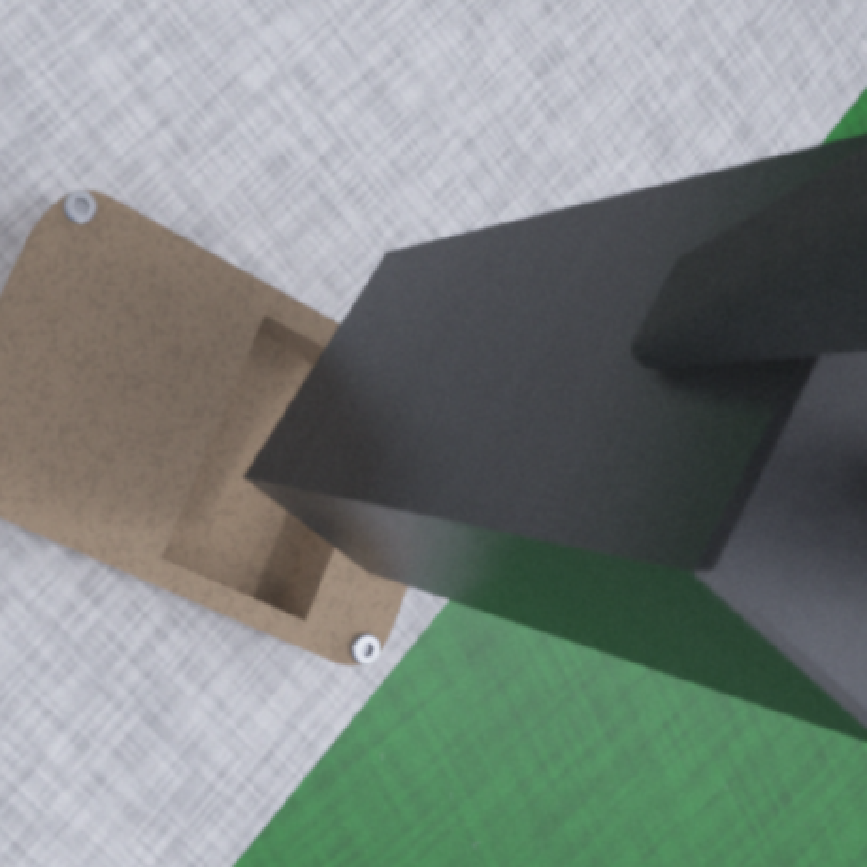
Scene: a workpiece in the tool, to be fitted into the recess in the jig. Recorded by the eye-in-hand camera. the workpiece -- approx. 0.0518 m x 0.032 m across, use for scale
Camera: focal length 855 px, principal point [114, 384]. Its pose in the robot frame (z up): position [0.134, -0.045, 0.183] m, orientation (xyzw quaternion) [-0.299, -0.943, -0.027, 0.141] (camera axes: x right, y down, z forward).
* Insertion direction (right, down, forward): [-0.28, 0.03, 0.96]
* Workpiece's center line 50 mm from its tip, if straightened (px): [586, 409]
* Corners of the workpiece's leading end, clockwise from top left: [384, 258], [488, 353], [362, 564], [246, 475]
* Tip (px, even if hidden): [373, 410]

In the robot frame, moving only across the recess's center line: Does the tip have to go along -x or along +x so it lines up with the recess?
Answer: +x
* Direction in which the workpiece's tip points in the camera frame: [-0.32, 0.01, 0.95]

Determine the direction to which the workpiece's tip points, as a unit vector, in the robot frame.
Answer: [0.01, -0.04, -1.00]

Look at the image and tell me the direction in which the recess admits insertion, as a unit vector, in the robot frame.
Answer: [0.00, 0.00, -1.00]

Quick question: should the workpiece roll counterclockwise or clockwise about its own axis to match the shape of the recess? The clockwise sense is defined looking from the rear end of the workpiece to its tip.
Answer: Counterclockwise

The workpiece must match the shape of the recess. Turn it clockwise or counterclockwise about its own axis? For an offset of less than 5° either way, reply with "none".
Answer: Counterclockwise
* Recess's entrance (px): [285, 468]

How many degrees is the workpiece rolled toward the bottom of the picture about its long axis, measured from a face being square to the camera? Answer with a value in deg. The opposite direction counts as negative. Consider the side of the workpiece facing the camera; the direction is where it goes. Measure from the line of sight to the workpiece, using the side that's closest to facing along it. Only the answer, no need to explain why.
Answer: -34
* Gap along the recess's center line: 24.3 mm
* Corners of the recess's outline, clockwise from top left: [264, 314], [397, 386], [305, 621], [161, 557]
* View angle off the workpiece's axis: 35°
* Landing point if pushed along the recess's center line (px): [309, 411]

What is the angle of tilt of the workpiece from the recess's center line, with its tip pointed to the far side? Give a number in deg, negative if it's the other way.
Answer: -2

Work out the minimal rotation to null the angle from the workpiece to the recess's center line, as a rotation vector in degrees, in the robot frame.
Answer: [3, 1, 0]

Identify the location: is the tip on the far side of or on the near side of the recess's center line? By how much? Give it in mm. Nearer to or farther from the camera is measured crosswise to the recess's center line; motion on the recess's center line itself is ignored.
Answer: Far side, 5.2 mm
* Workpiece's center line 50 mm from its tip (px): [597, 419]

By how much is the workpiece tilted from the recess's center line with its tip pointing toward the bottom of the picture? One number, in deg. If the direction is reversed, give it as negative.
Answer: -1
